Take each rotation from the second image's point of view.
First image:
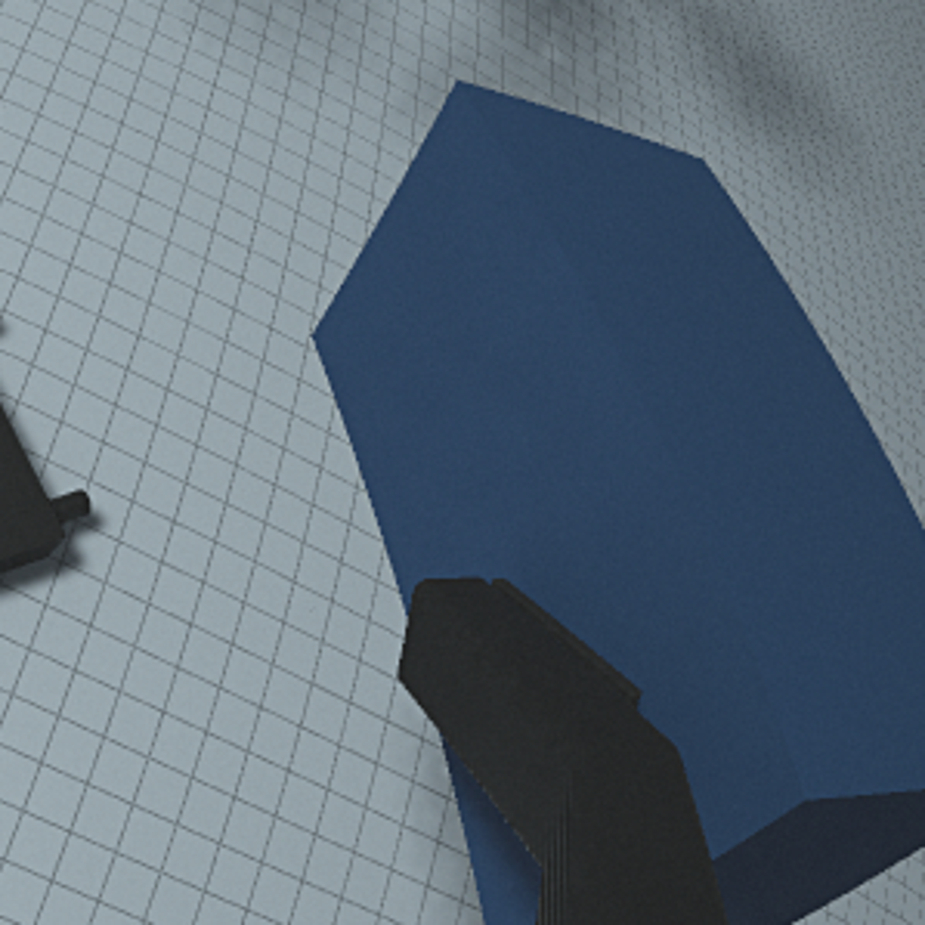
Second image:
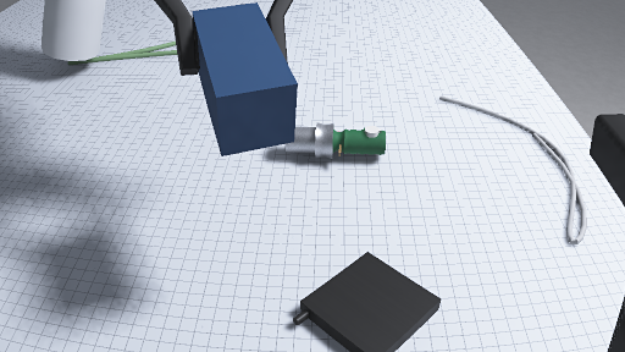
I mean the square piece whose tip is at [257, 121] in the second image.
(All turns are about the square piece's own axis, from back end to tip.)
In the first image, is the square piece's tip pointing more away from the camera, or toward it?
away
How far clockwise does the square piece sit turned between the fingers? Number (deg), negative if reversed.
-8.1
